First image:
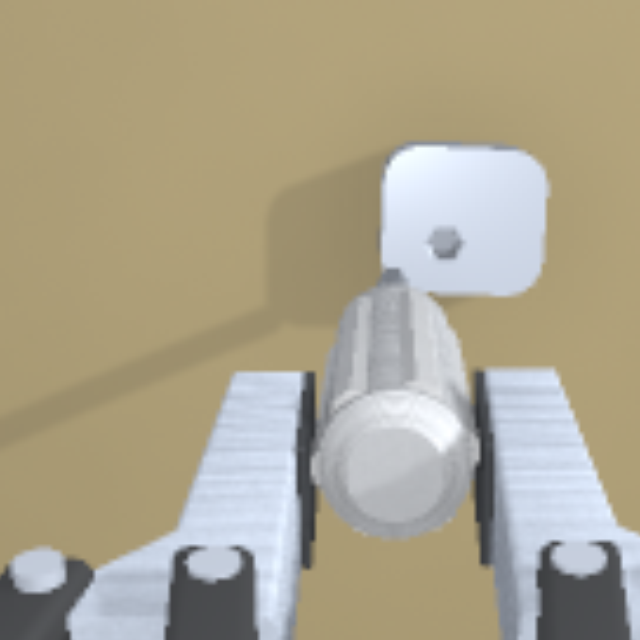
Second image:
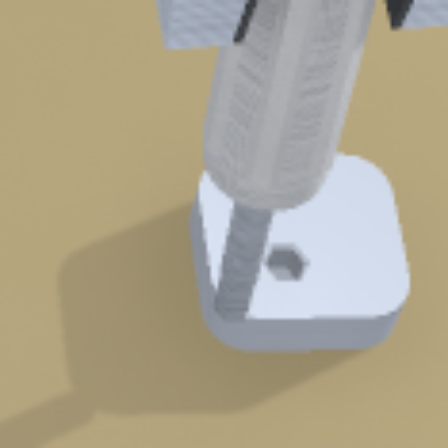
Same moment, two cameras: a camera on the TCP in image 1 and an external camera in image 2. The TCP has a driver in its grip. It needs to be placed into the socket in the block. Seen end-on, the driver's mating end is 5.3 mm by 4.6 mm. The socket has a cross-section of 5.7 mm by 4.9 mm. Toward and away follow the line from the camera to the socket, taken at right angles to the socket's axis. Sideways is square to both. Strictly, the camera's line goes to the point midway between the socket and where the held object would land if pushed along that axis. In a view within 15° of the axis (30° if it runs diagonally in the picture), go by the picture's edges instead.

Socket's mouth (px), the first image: (444, 244)
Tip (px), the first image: (392, 281)
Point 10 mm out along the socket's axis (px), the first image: (450, 254)
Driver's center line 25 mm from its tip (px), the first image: (393, 312)
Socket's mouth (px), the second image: (285, 262)
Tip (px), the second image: (231, 307)
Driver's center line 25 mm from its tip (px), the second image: (250, 221)
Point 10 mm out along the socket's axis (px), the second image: (297, 228)
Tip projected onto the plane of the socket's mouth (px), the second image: (231, 307)
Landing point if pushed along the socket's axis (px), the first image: (392, 281)

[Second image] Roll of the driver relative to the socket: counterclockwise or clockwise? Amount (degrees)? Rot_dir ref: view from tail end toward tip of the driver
Unclear from this view: probably between 5° clockwise and 23° counterclockwise. I'd look again from closer, or from another side.

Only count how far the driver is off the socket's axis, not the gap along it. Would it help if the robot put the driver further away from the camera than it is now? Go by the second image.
Yes

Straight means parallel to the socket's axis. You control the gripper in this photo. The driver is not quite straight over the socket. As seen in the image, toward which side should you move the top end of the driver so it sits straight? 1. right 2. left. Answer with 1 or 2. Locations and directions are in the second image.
1

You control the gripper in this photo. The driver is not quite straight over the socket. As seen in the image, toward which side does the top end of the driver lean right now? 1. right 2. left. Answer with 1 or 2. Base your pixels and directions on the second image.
2

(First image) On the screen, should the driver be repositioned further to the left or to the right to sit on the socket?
It should be repositioned further to the right.

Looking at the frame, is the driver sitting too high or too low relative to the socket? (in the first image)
Too low

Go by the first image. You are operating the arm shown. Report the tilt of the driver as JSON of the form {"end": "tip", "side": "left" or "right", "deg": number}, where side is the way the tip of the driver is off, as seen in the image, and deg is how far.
{"end": "tip", "side": "right", "deg": 2}

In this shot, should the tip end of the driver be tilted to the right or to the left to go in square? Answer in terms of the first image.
It should be tilted to the left.
